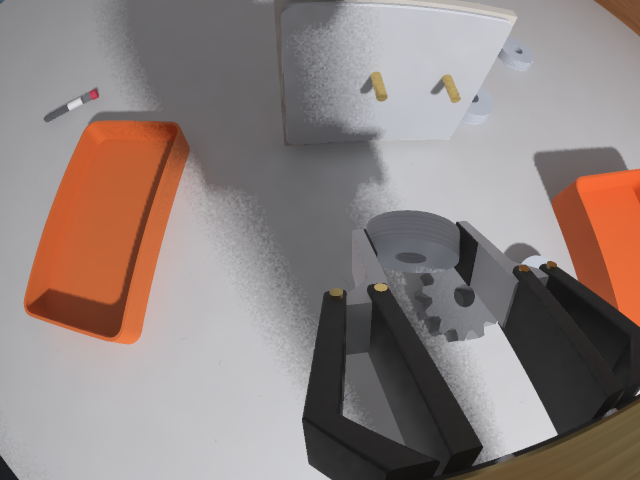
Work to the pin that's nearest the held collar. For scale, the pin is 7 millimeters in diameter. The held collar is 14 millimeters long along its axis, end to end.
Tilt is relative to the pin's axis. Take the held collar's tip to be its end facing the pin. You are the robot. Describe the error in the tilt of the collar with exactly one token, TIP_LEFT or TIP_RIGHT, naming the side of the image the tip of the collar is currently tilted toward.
TIP_RIGHT
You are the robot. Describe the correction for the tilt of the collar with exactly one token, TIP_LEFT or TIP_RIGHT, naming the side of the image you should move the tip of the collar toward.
TIP_LEFT
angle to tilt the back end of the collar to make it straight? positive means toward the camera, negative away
-7°
